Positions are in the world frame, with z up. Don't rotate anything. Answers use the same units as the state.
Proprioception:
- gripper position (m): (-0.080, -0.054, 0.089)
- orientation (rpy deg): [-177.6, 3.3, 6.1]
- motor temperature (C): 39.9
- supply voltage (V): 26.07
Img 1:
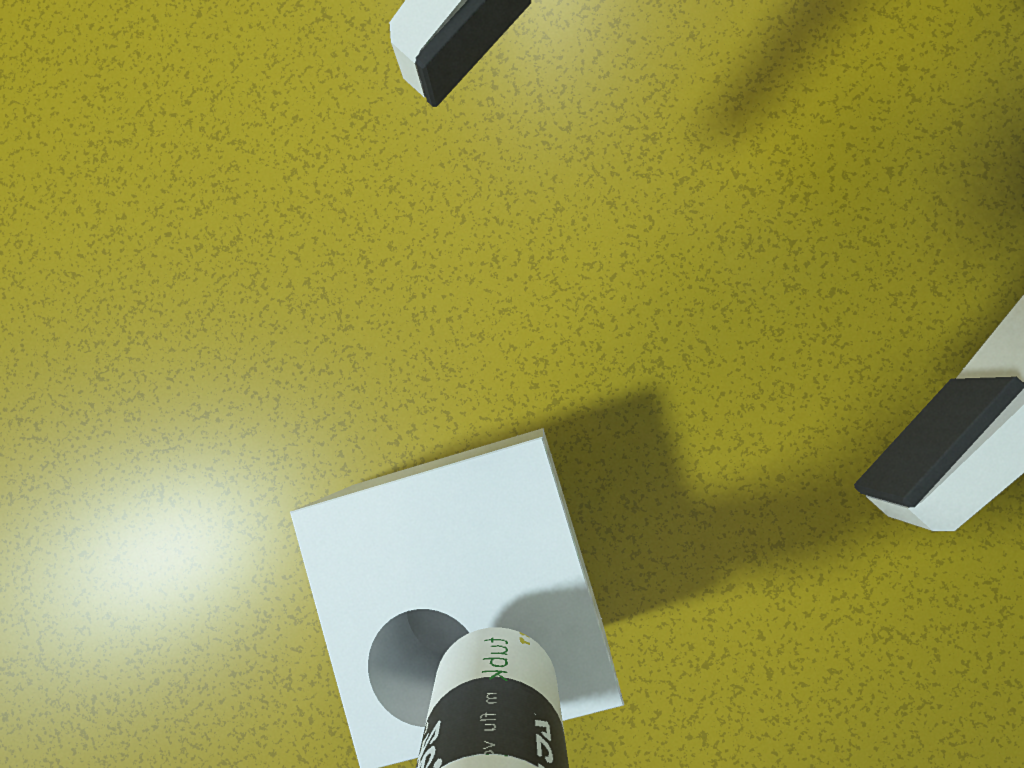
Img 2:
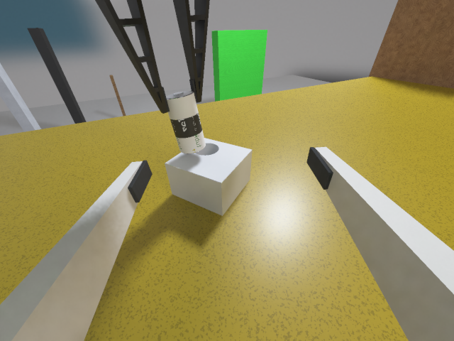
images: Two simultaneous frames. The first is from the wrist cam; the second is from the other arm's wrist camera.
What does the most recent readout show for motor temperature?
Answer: 39.9 C

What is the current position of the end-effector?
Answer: (-0.080, -0.054, 0.089)
